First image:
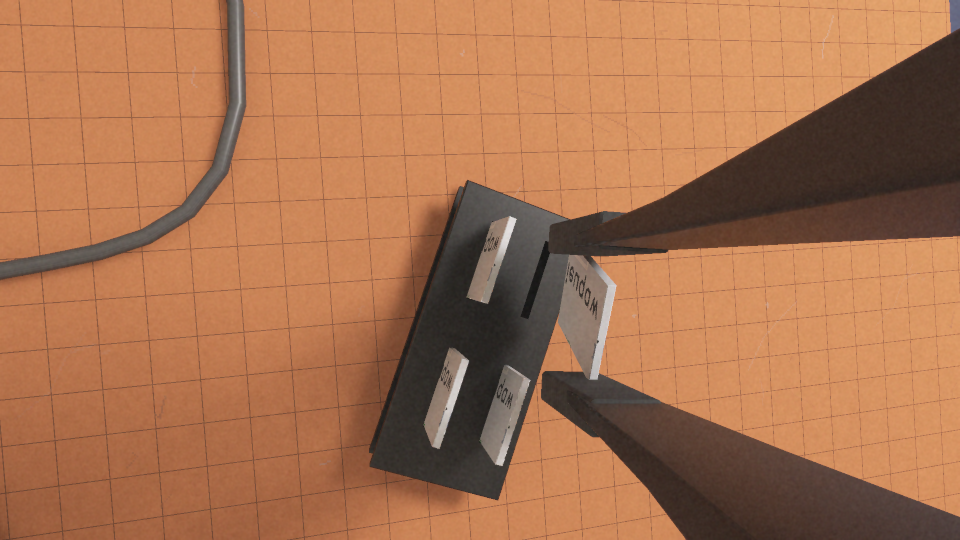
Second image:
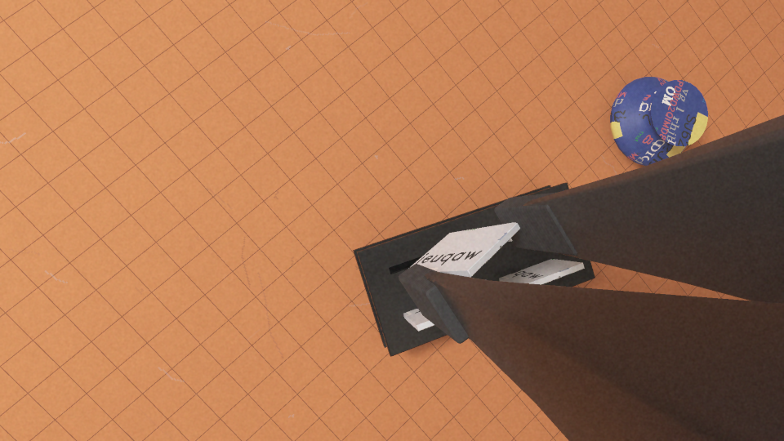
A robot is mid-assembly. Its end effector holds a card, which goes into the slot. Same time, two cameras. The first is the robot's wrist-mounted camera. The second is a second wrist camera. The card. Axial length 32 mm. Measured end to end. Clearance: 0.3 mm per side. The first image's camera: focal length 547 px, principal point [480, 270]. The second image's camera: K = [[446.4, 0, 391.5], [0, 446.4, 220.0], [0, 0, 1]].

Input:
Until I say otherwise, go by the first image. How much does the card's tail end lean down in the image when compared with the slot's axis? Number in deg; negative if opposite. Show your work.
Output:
Leading end at [567, 283]
30 mm back along its center line: [599, 331]
If it were straight, that would be at [617, 286]
The difference has a component of 45.9 px down in the image
At about 4.44 px/mm, that's 45.9 / 4.44 = 10.3 mm
Its tail end leans asin(10.3 / 30) = 20° that way, so its leading end points up in the image
Answer: 20

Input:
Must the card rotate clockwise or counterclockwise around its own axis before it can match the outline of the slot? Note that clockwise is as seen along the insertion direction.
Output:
clockwise

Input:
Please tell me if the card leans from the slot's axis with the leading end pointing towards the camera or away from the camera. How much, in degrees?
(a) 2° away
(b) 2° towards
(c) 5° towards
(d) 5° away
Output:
d

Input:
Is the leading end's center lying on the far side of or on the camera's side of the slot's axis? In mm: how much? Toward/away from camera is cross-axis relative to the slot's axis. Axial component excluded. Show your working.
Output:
The first image: leading end at [567, 283], slot at [536, 279]
The second image: leading end at [428, 254], slot at [420, 260]
Let g be the gap along the axis, d the offset away from the first image's camera, and s the offset downward in the first image
s ≈ 0.3 mm
In the first image it looks 8.6 mm out along the axis: 0.31 g + 0.95 d = 8.6
In the second image it looks 2.0 mm out along the axis: 0.27 g - 0.73 d + 0.63 s = 2.0
Solving: g = 16.6 mm, d = 3.6 mm
Answer: 3.6 mm to the far side

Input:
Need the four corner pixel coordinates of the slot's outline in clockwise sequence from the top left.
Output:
[545, 240], [553, 243], [528, 319], [520, 316]

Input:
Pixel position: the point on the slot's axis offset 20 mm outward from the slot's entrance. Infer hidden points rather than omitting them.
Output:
[559, 281]

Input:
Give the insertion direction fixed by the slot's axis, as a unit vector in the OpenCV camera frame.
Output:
[-0.21, 0.00, 0.98]

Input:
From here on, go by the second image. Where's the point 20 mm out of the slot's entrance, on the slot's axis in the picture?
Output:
[436, 265]

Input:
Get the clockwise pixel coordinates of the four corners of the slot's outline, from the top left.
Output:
[388, 267], [449, 246], [451, 253], [390, 274]

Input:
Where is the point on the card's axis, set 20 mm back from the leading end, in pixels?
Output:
[467, 250]

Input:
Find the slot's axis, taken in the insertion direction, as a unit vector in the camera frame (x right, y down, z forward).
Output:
[-0.19, 0.01, 0.98]

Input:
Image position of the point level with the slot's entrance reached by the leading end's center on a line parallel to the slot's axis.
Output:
[416, 252]

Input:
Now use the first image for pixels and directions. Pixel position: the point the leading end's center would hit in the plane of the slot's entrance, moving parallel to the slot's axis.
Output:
[547, 281]

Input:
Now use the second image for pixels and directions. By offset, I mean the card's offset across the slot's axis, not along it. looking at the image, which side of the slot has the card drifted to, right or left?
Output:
left

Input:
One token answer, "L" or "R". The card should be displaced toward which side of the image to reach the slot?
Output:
R
